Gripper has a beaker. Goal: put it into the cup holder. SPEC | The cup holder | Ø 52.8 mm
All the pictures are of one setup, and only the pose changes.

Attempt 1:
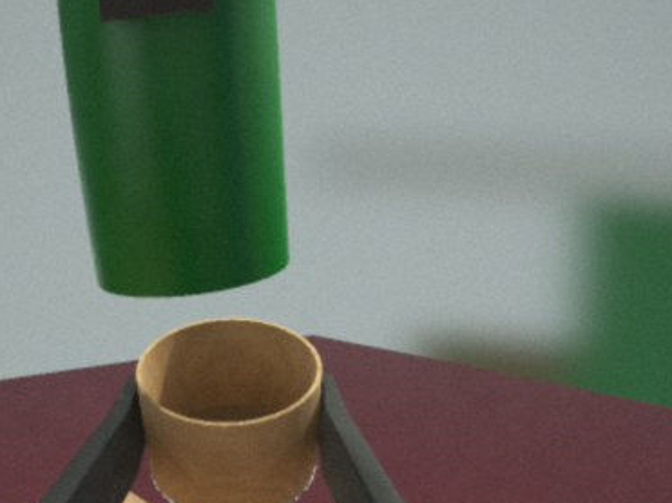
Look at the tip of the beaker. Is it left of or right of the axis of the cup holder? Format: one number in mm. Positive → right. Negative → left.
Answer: -8.6
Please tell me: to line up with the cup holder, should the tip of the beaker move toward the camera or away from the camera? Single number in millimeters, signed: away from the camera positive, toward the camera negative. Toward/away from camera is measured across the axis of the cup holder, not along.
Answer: 4.8
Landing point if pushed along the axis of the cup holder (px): (200, 376)

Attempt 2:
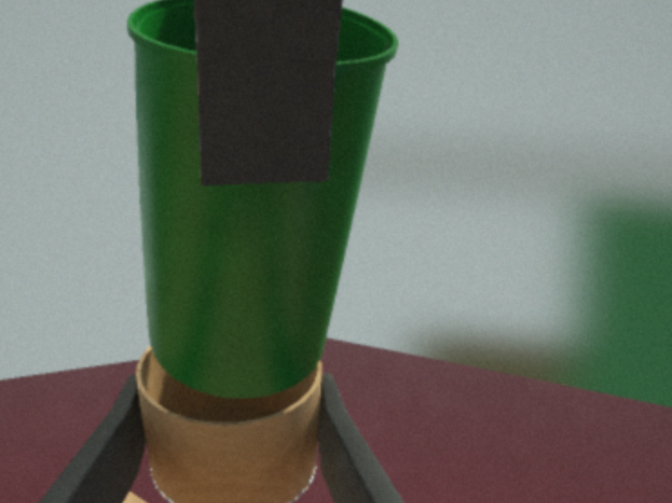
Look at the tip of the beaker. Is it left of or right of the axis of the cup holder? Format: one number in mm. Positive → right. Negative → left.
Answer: 2.8
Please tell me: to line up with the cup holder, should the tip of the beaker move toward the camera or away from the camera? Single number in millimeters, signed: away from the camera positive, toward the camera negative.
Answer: -0.2
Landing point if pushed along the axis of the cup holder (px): (238, 364)

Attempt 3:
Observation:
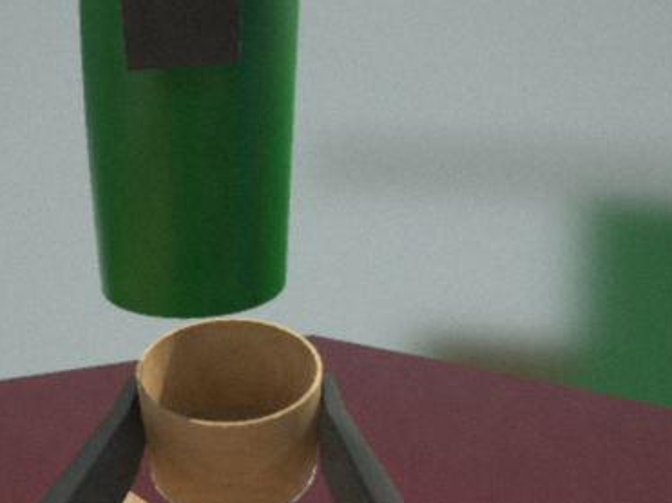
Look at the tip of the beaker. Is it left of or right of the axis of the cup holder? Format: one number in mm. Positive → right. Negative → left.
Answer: -8.8
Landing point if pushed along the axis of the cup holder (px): (199, 366)
